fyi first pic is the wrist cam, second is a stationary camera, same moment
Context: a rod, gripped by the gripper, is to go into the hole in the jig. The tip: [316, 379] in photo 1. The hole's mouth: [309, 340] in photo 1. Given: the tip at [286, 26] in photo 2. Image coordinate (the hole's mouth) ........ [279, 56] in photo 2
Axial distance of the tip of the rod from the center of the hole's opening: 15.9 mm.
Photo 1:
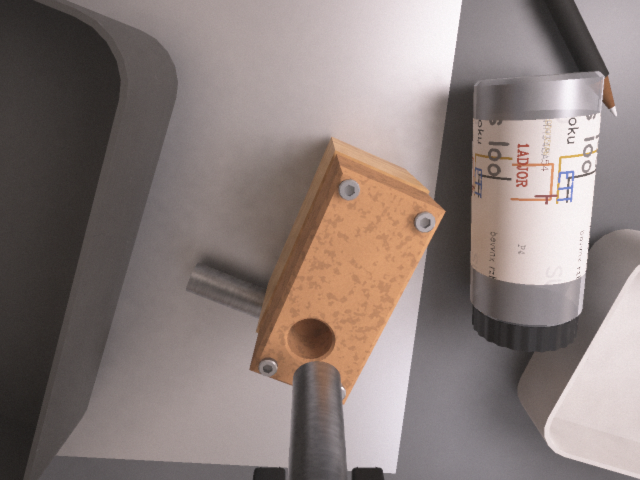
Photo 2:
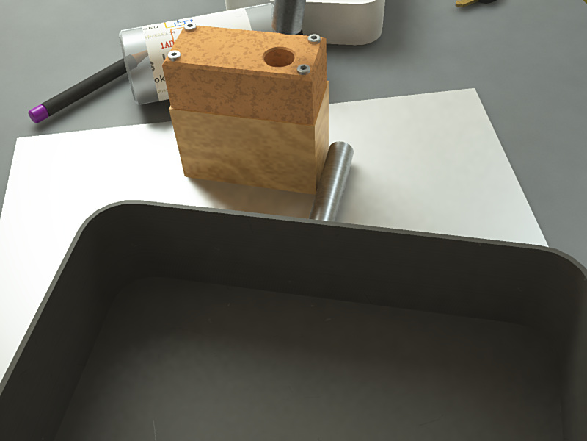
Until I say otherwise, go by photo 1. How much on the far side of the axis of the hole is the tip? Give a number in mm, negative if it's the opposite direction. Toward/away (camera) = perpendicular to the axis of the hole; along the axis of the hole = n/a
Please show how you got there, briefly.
Photo 1: tip at [316, 379], hole at [309, 340]
Photo 2: tip at [286, 26], hole at [279, 56]
Let g be the gap along the axis, d the offset away from photo 1's camera, and s the offset to the right in photo 1
s ≈ 2.6 mm
In photo 1 it looks 12.1 mm out along the axis: 0.49 g + 0.87 d - 0.01 s = 12.1
In photo 2 it looks 14.7 mm out along the axis: 0.81 g + 0.06 d + 0.58 s = 14.7
Solving: g = 15.9 mm, d = 5.0 mm
Answer: 5.0

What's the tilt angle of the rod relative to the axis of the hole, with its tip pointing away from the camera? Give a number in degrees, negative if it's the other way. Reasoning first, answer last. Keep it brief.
If it were straight, the rod would be seen about 34° from end-on
It's seen about 45° from end-on
Its back end leans 45 - 34 = 11° farther from the camera, so its tip points closer to the camera
Answer: -11

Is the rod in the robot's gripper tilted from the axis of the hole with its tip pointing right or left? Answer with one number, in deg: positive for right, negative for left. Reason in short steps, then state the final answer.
Tip at [316, 379]
30 mm back along its center line: [317, 462]
If it were straight, that would be at [316, 446]
The difference has a component of 1.5 px right
At about 3.8 px/mm, that's 1.5 / 3.8 = 0.4 mm
Its back end leans asin(0.4 / 30) = 1° that way, so its tip points left
Answer: -1

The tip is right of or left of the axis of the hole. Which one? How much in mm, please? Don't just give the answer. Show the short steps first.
Tip at [316, 379], hole at [309, 340]
Gap along the axis ≈ 15.9 mm
Pushed straight in, it lands at [317, 353]
Its miss has a component of 7.4 px right
Scale that way ≈ 2.84 px/mm
Offset = 7.4 / 2.84 = 2.6 mm
Answer: 2.6 mm right
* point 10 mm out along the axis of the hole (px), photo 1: [309, 355]
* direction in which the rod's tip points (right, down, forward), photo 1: [-0.01, -0.47, 0.88]
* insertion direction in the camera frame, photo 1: [0.00, -0.30, 0.96]
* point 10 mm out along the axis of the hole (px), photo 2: [278, 40]
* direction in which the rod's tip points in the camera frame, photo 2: [-0.14, 0.68, 0.72]
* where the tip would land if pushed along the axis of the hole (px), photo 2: [287, 52]
